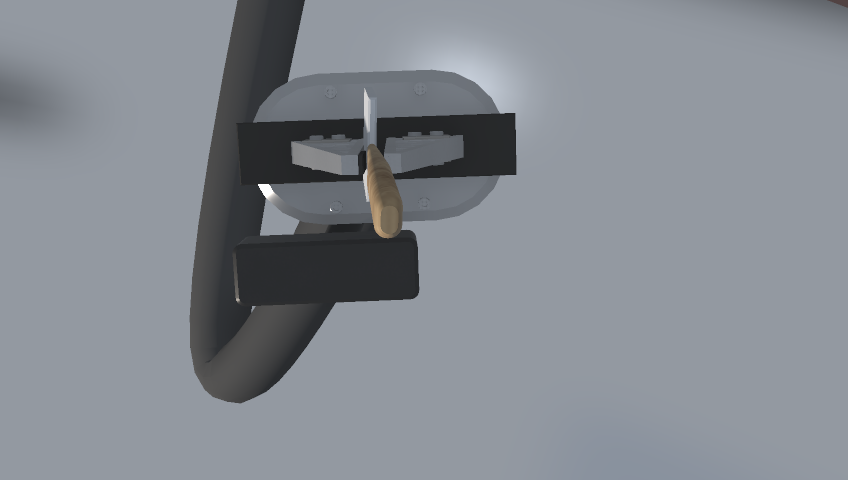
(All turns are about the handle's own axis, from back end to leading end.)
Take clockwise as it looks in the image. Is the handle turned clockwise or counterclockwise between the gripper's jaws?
clockwise
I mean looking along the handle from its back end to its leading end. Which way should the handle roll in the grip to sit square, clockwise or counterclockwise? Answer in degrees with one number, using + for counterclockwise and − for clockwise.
-4
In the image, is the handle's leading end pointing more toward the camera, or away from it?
toward
